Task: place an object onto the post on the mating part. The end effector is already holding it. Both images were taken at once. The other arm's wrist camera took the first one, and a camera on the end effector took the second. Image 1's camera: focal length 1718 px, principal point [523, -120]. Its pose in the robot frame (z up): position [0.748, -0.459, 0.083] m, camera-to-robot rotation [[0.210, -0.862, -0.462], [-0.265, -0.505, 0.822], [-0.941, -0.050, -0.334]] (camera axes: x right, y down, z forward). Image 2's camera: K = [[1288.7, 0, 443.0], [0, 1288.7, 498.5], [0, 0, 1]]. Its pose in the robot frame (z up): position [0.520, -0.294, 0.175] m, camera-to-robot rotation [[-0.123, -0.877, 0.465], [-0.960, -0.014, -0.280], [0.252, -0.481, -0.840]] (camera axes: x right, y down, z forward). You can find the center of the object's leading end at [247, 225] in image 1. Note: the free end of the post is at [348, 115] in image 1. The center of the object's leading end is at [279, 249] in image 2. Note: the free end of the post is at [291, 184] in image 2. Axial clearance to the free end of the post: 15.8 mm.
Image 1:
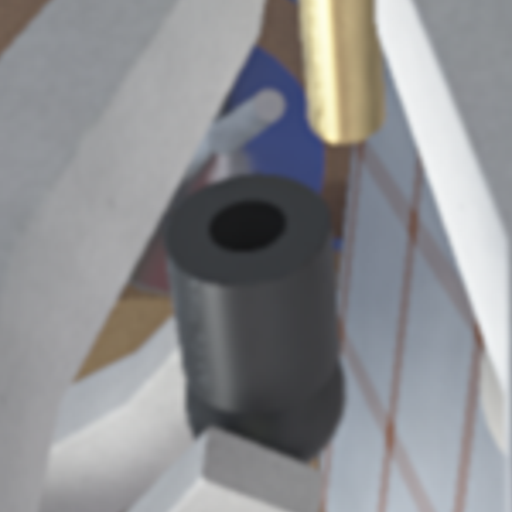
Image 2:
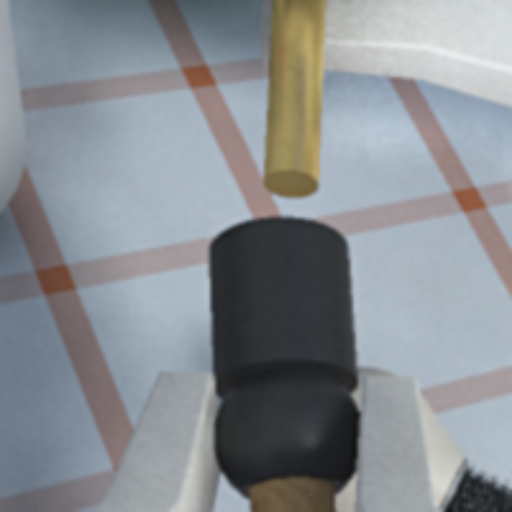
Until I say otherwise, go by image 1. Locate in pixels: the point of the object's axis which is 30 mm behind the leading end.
[269, 423]

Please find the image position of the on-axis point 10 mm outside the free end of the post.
[353, 185]

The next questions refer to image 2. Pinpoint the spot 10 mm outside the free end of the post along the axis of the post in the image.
[288, 249]

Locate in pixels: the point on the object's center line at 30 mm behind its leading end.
[291, 475]

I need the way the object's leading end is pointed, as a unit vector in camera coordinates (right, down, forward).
[-0.08, -0.96, 0.27]

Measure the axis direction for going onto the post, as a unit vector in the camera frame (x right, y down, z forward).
[0.01, -0.96, 0.28]

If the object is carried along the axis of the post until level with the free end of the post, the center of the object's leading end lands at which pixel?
[284, 139]

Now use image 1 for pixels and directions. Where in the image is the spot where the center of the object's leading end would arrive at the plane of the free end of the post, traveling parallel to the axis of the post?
[234, 116]

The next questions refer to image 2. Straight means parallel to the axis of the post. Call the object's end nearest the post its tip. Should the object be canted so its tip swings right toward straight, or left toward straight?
Right

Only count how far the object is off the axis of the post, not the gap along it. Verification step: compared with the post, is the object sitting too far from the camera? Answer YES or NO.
NO

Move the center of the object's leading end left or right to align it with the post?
right

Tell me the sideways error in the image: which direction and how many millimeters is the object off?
Left, 1.2 mm

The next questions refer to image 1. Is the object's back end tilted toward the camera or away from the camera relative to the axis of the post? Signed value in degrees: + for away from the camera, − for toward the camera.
-5
